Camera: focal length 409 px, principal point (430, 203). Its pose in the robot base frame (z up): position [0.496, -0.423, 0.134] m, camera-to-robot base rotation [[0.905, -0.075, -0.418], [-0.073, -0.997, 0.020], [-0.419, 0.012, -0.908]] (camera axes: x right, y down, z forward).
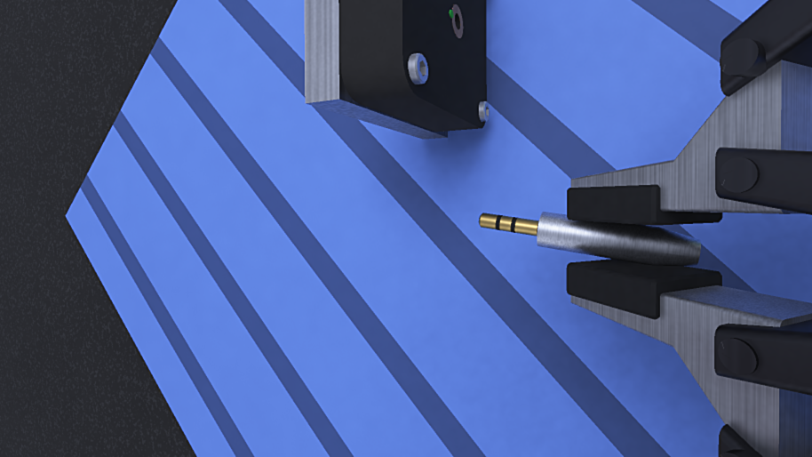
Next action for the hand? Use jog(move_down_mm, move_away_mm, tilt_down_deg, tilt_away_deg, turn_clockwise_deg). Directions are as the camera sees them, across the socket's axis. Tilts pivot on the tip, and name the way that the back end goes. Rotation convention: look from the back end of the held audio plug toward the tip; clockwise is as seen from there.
jog(-48.9, 23.2, -7, 2, 0)
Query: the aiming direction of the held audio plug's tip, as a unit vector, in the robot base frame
[-0.98, 0.20, -0.01]
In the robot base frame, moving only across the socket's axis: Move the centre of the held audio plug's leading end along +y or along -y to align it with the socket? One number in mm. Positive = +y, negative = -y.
52.6
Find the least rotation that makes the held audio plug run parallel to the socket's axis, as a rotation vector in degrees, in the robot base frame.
[0, 0, 7]
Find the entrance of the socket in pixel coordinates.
(457, 21)
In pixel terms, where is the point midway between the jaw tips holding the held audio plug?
(598, 239)
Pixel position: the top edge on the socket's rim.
(456, 13)
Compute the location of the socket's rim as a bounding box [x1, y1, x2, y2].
[454, 13, 460, 30]
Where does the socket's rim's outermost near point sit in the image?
(454, 20)
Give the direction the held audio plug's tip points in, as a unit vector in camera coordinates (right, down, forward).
[-0.90, -0.13, 0.42]
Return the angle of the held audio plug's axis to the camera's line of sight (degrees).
72°
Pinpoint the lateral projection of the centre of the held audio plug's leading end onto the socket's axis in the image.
(494, 14)
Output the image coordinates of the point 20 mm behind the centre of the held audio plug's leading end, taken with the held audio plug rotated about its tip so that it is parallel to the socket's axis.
(570, 221)
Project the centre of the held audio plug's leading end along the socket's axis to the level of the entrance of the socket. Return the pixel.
(440, 219)
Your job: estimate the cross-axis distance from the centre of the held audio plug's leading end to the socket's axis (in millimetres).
54.2 mm
